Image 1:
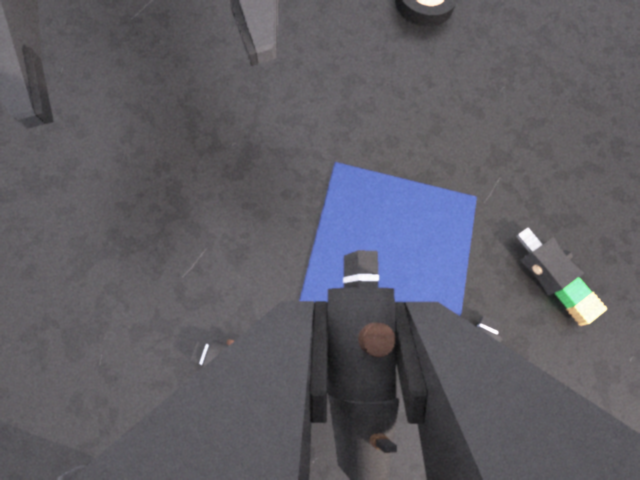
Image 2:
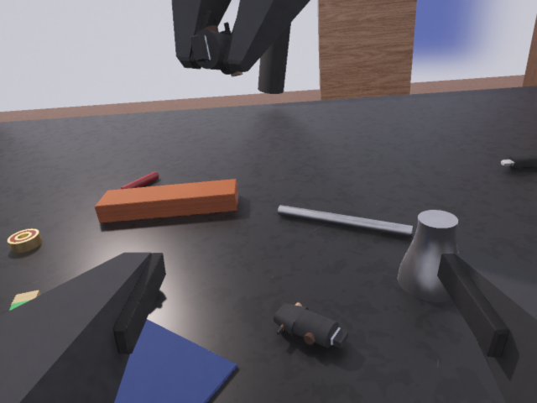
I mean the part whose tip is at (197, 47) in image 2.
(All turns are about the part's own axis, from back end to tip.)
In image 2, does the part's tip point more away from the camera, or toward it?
toward
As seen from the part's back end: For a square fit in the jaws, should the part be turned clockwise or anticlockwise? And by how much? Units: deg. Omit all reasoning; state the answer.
15° anticlockwise
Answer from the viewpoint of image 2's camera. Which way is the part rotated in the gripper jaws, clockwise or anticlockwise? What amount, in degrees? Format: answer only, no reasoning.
15° anticlockwise
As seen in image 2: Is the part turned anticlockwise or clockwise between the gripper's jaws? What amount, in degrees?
15° anticlockwise
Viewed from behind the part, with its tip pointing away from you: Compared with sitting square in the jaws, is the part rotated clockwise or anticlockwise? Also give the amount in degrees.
15° clockwise
